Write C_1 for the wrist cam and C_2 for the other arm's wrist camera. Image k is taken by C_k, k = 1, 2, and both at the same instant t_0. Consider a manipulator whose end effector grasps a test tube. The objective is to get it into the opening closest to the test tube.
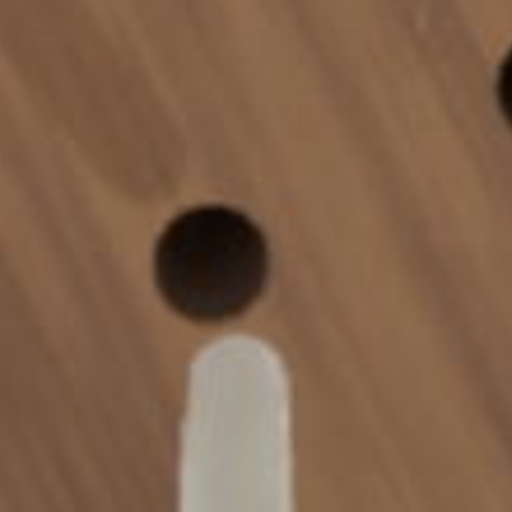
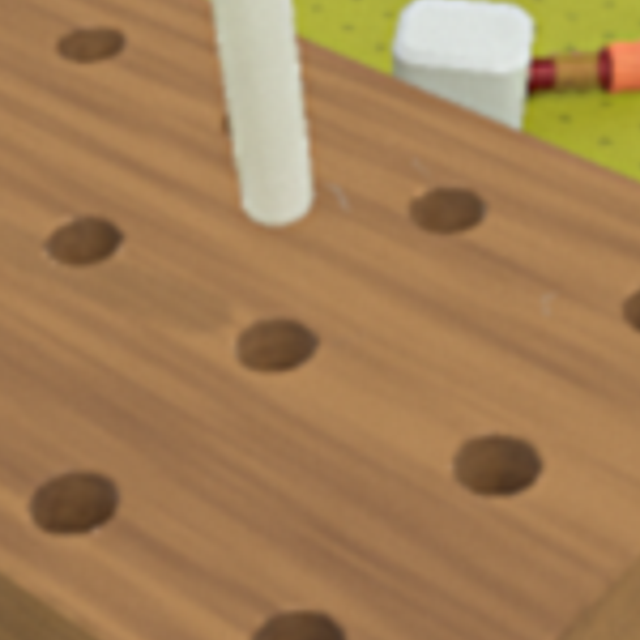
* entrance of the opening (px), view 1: x=211, y=264
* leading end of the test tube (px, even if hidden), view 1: x=236, y=380
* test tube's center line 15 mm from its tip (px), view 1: x=236, y=456
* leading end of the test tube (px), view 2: x=278, y=203
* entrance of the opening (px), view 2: x=274, y=343
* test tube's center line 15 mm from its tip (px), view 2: x=264, y=95
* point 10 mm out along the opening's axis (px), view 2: x=268, y=281
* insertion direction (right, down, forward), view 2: [0.05, 0.66, 0.75]
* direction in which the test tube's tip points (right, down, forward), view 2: [0.07, 0.63, 0.77]
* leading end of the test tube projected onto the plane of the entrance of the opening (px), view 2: x=292, y=350
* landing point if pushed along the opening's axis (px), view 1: x=226, y=290

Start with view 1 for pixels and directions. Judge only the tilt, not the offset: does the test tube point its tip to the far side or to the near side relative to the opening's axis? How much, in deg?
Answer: 1° to the near side

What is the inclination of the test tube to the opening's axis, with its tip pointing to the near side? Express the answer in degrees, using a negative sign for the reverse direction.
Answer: 1

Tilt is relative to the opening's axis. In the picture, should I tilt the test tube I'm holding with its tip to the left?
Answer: Yes

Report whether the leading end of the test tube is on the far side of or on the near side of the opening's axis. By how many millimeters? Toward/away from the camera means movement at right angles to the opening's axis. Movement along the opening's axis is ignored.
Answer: 3 mm to the far side

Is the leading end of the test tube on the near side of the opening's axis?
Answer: no
